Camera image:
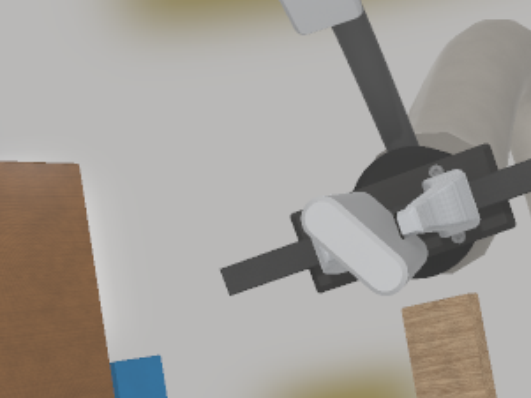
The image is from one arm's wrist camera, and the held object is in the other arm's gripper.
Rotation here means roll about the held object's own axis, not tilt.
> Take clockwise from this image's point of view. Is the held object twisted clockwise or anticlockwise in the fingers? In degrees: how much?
30° anticlockwise
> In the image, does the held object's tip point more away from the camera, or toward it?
toward
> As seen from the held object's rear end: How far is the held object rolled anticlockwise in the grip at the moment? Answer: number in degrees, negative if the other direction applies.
-30
